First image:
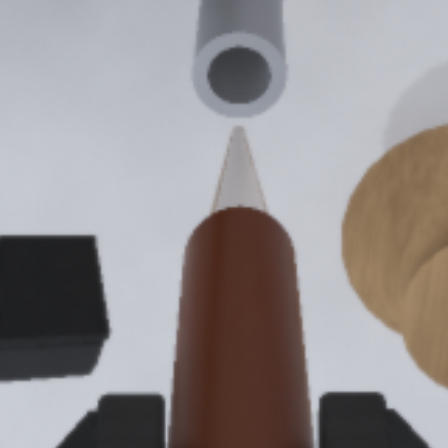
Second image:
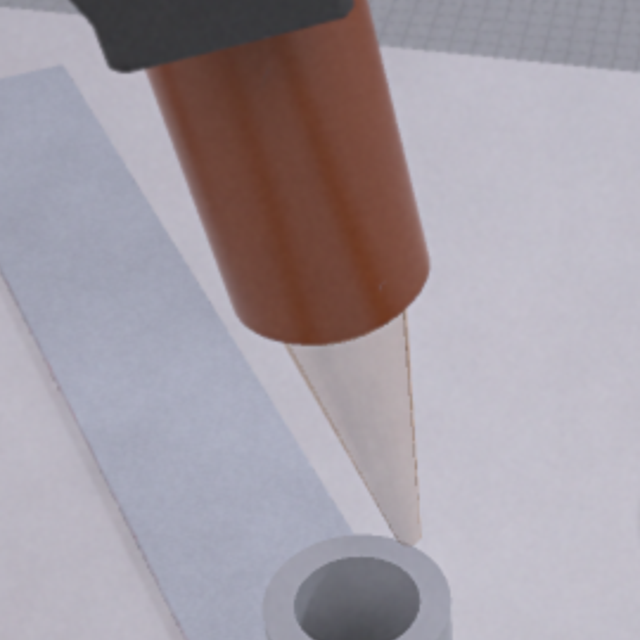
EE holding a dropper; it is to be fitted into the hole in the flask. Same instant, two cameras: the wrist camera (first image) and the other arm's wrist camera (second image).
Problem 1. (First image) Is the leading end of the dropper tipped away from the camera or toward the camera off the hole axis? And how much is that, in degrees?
9 degrees away
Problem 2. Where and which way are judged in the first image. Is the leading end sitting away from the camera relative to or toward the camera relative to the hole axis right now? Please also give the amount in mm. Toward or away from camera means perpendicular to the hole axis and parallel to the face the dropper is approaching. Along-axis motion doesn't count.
5.1 mm away
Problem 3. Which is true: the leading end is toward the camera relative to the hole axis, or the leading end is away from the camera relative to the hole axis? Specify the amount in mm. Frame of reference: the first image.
5.1 mm away
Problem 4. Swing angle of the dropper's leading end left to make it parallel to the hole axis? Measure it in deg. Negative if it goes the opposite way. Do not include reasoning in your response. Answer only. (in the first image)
-1
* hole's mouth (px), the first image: (239, 75)
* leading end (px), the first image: (238, 131)
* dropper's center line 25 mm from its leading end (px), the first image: (239, 241)
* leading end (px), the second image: (409, 537)
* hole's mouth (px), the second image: (357, 602)
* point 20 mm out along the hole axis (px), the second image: (340, 440)
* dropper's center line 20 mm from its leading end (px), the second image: (357, 366)
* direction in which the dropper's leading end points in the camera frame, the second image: [0.10, 0.64, 0.76]
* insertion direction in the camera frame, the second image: [-0.05, 0.66, 0.75]
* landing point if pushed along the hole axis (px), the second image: (412, 592)
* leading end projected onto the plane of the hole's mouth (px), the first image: (239, 101)
